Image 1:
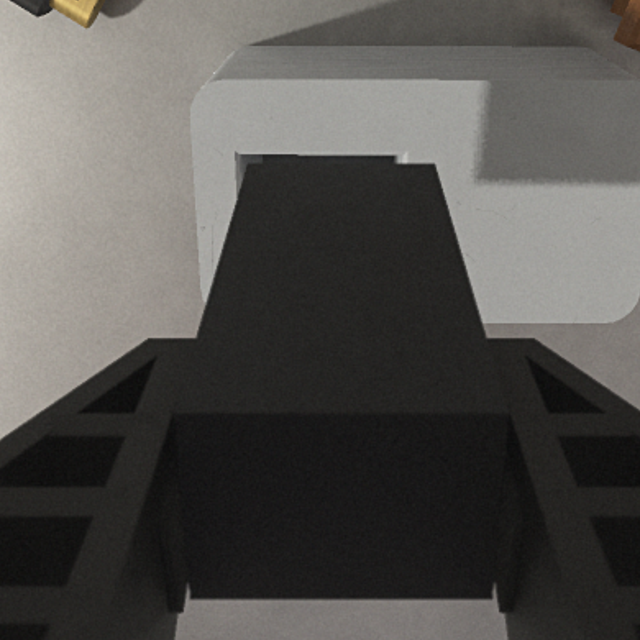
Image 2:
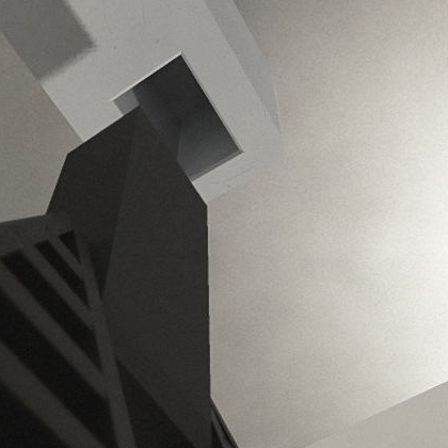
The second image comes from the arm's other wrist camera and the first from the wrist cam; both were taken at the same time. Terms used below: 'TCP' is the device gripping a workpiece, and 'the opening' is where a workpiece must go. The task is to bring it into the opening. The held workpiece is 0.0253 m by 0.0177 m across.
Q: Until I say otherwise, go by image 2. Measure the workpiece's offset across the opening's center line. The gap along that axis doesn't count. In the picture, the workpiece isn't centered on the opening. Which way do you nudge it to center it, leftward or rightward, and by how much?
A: Rightward, 6.4 mm

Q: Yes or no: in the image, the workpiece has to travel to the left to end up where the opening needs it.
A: No

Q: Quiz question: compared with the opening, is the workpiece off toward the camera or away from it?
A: Away from it

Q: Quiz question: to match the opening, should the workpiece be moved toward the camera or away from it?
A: Toward it

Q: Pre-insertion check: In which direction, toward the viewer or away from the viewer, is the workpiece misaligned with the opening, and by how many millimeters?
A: Away from the viewer, 0.9 mm

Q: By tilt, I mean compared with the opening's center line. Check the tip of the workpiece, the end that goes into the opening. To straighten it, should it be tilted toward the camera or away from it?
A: Toward the camera
